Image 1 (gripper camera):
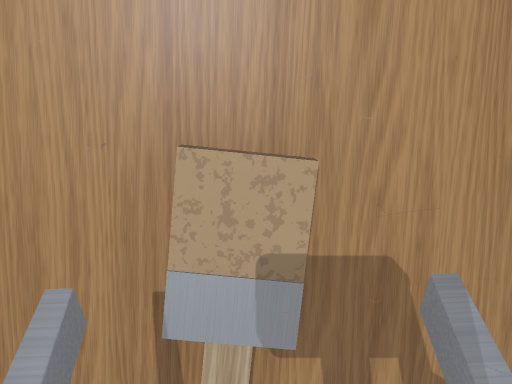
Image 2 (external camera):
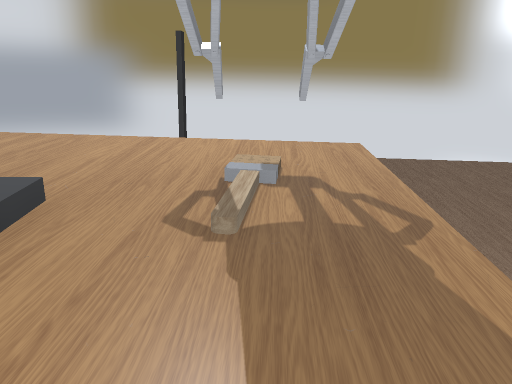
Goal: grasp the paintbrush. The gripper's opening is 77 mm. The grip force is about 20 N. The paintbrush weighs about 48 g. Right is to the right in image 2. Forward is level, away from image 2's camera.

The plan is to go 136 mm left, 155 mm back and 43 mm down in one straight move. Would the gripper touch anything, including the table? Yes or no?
No
